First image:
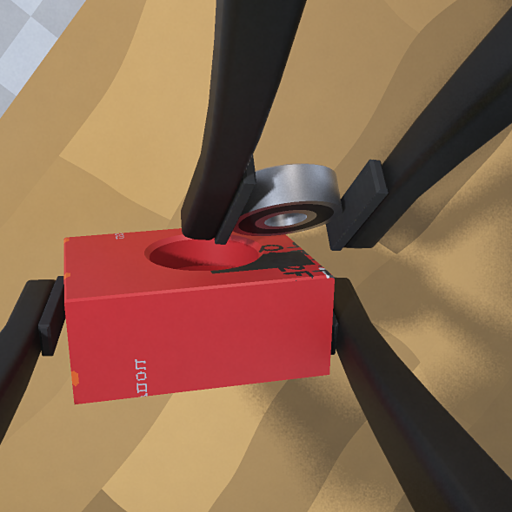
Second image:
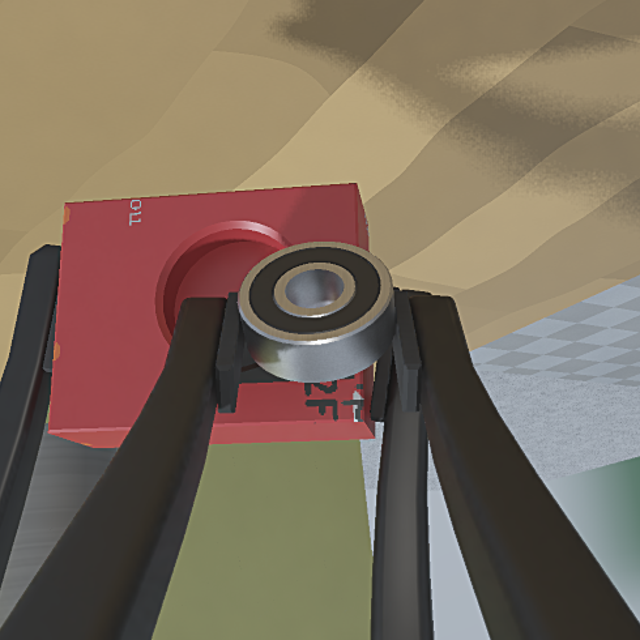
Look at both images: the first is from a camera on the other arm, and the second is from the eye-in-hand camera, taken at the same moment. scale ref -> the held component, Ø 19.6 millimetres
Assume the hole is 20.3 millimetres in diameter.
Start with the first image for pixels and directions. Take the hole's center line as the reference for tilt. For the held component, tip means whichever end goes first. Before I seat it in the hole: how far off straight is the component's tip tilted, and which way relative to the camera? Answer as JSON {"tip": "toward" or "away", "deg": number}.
{"tip": "toward", "deg": 32}
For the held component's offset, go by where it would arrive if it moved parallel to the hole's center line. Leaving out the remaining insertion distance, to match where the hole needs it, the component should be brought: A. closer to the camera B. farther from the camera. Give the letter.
B
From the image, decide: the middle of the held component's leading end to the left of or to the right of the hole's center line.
Right
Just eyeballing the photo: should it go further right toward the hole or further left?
It should go further left.
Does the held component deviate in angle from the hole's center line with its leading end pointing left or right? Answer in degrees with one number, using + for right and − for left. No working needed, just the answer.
7
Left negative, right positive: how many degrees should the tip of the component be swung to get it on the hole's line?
-7°
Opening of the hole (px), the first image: (203, 250)
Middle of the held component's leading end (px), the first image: (285, 219)
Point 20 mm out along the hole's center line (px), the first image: (201, 142)
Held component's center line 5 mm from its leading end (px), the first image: (281, 193)
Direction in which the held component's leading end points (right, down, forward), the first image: [0.10, 0.97, -0.24]
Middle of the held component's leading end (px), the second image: (320, 327)
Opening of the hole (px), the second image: (231, 295)
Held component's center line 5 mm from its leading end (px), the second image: (315, 298)
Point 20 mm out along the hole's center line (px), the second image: (194, 250)
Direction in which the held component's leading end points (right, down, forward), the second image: [0.11, 0.78, 0.61]
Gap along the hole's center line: 6.7 mm
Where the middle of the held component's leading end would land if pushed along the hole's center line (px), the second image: (326, 338)
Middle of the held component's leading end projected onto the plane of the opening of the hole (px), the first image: (284, 255)
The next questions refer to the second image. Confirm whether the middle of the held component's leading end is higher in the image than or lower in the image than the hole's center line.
Lower
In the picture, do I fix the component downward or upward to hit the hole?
Fix it upward in the picture.
